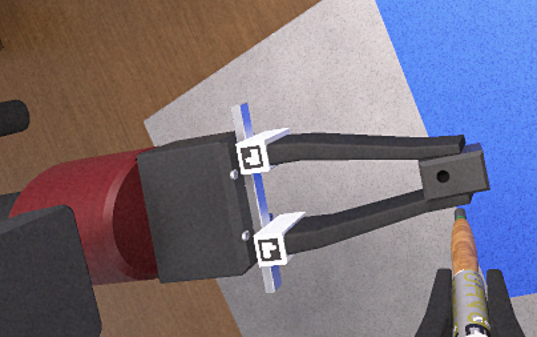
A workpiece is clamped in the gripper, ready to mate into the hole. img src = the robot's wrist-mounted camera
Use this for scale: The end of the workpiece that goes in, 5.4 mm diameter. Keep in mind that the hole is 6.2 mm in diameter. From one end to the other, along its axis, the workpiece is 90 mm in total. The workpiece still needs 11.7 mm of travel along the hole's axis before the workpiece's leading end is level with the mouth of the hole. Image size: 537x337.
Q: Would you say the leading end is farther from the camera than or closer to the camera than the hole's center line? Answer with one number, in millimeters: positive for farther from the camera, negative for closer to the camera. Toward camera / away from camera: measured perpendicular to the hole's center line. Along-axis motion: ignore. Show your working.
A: Leading end at (459, 213), hole at (443, 176)
Gap along the axis ≈ 11.7 mm
Pushed straight in, it lands at (458, 204)
Its miss has a component of 28.2 px farther from the camera
Scale that way ≈ 2.03 px/mm
Offset = 28.2 / 2.03 = 13.9 mm
Final answer: 13.9
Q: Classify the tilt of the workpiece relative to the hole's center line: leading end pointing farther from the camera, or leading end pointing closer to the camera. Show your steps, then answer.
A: If it were straight, the workpiece would be seen about 21° from end-on
It's seen about 24° from end-on
Its rear end leans 24 - 21 = 3° farther from the camera, so its leading end points closer to the camera
Final answer: closer
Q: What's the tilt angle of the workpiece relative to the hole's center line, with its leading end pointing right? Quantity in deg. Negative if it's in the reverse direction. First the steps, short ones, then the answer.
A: Leading end at (459, 213)
50 mm back along its center line: (466, 273)
If it were straight, that would be at (465, 266)
The difference has a component of 0.1 px right
At about 2.76 px/mm, that's 0.1 / 2.76 = 0.0 mm
Its rear end leans asin(0.0 / 50) = 0° that way
Final answer: 0
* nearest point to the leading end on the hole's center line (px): (443, 184)
